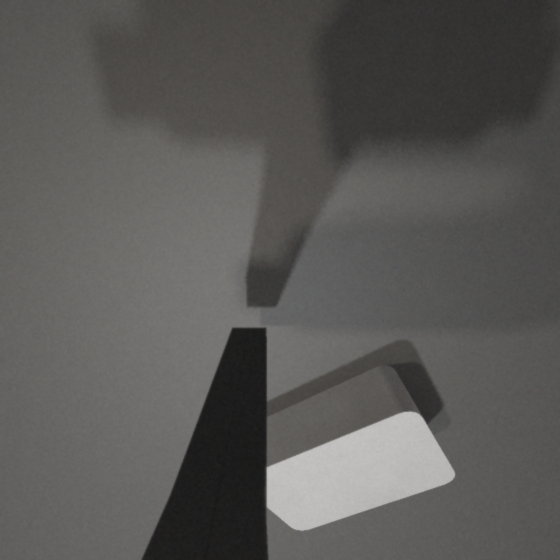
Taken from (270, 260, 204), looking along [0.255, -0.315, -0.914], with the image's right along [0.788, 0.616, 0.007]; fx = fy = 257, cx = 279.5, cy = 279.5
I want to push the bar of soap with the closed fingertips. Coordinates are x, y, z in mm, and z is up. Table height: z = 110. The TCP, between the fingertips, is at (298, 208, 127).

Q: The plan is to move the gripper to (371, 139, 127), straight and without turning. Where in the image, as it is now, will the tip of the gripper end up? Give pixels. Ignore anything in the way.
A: (288, 494)

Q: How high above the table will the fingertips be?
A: 17 mm

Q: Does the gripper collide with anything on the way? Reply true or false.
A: true
